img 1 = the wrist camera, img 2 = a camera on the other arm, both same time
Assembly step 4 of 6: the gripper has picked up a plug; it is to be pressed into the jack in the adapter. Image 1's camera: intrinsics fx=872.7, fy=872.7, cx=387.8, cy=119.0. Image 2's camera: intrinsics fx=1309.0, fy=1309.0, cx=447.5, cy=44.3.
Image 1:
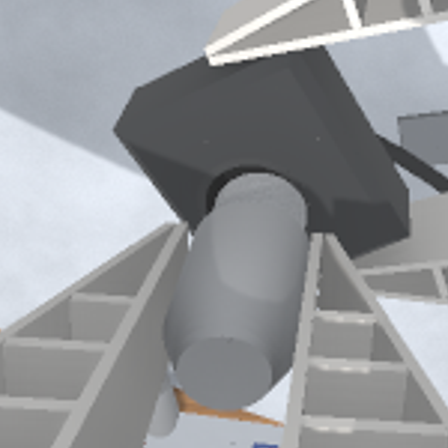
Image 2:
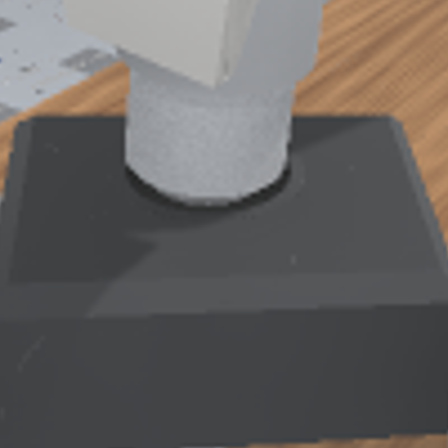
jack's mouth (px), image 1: (252, 205)
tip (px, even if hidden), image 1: (262, 205)
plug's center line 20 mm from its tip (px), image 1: (246, 275)
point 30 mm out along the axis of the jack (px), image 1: (224, 328)
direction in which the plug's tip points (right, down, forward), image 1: [-0.01, -0.43, 0.90]
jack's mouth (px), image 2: (209, 170)
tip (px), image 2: (204, 174)
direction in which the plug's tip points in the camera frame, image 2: [-0.16, 0.89, 0.43]
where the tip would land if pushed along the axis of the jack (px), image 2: (203, 178)
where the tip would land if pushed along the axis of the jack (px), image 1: (262, 204)
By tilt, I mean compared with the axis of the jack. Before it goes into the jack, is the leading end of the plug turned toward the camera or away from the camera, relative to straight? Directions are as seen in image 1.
away
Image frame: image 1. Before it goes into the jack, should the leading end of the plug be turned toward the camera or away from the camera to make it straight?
toward
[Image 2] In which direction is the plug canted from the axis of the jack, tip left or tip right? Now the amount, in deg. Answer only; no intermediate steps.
3° left
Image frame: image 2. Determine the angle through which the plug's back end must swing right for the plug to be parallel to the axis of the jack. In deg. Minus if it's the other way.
-3
